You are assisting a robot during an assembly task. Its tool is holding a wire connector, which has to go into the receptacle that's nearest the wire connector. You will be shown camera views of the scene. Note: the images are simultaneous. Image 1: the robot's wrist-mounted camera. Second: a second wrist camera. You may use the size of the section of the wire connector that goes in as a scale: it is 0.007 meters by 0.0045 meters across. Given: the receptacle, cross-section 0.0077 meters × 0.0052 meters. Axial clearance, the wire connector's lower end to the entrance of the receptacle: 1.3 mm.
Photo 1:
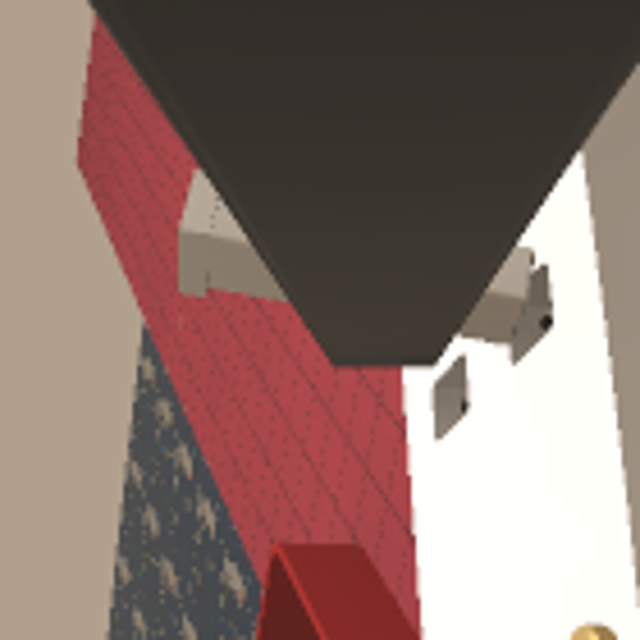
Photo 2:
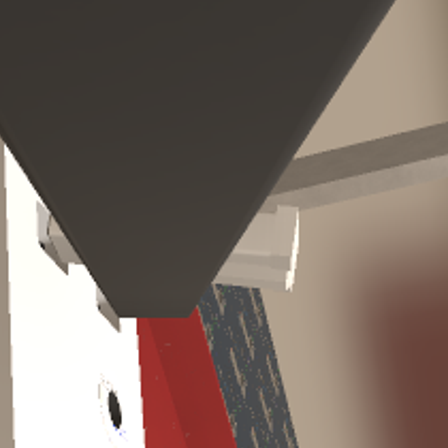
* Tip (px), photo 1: [522, 298]
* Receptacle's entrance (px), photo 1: [528, 314]
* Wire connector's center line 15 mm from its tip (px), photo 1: [312, 255]
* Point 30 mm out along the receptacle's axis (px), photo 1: [109, 280]
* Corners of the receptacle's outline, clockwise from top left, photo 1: [546, 258], [554, 325], [511, 369], [504, 305]
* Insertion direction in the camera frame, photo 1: [0.95, 0.01, 0.32]
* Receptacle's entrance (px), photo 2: [52, 238]
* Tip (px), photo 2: [56, 228]
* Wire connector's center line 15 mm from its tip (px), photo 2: [204, 242]
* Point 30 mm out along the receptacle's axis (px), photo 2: [344, 169]
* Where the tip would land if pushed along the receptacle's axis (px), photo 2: [45, 231]
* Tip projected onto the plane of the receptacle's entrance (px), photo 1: [539, 300]
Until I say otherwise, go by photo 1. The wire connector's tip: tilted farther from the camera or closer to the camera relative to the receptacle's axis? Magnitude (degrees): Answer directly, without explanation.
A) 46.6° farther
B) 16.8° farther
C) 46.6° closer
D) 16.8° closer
D
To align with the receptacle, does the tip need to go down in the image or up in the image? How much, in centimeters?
0.1 cm down
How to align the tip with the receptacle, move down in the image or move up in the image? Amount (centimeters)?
0.1 cm down
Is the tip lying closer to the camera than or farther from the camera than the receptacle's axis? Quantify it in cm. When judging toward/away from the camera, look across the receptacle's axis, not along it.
0.2 cm closer
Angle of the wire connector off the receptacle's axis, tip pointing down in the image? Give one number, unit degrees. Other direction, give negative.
6.3
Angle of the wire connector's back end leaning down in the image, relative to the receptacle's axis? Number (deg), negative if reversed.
-6.3
